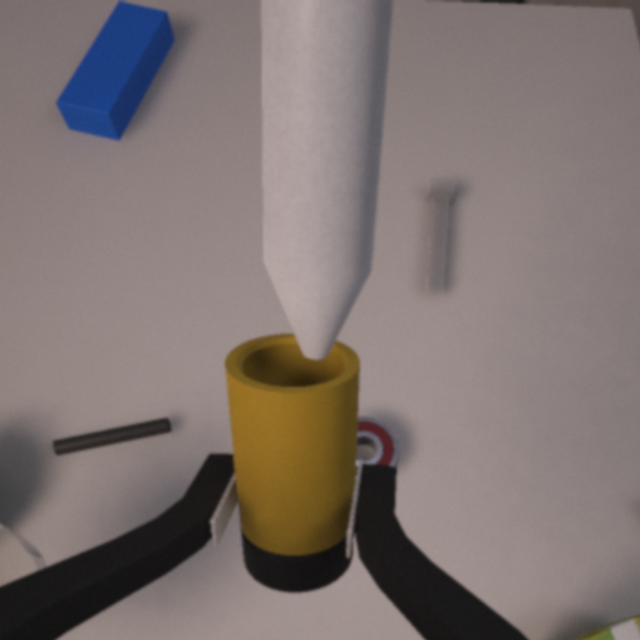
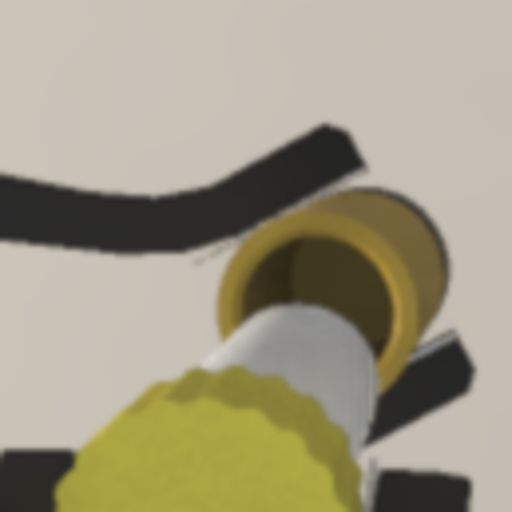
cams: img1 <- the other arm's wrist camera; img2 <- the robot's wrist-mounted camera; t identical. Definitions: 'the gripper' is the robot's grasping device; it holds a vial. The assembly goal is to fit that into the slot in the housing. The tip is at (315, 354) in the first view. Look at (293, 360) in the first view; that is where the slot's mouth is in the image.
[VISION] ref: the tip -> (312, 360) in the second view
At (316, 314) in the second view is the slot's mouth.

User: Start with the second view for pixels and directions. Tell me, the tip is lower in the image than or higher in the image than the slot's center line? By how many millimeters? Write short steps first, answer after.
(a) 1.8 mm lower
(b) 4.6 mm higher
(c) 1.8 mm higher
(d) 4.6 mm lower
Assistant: Tip at (312, 360), slot at (316, 314)
Gap along the axis ≈ 2.5 mm
Pushed straight in, it lands at (316, 356)
Its miss has a component of 41.8 px down in the image
Scale that way ≈ 9.08 px/mm
Offset = 41.8 / 9.08 = 4.6 mm
Answer: d
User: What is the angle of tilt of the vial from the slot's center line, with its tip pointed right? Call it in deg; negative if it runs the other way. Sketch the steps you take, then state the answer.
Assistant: Tip at (312, 360)
50 mm back along its center line: (248, 466)
If it were straight, that would be at (211, 463)
The difference has a component of 37.5 px right
At about 12.47 px/mm, that's 37.5 / 12.47 = 3.0 mm
Its rear end leans asin(3.0 / 50) = 3° that way, so its tip points left
Answer: -3
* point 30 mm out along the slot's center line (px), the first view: (287, 165)
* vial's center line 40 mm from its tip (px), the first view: (325, 64)
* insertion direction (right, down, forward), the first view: [-0.06, 0.83, 0.55]
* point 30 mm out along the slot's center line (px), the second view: (264, 359)
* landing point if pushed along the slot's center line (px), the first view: (315, 368)
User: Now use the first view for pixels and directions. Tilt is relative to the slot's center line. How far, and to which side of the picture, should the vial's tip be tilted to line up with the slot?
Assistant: 2° to the right
